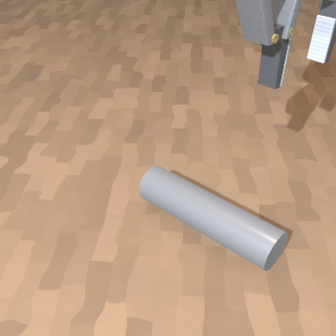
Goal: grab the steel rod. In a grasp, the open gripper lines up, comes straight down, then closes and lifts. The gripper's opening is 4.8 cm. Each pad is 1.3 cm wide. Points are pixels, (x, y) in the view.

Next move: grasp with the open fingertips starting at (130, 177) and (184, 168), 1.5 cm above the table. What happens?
A finger catches its edge, and pushes it aside.
